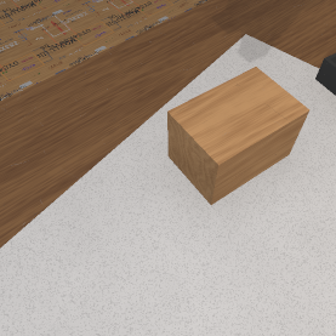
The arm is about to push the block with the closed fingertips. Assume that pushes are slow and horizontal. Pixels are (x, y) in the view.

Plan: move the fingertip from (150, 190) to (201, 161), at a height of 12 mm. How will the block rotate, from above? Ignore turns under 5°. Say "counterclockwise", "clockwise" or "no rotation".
no rotation
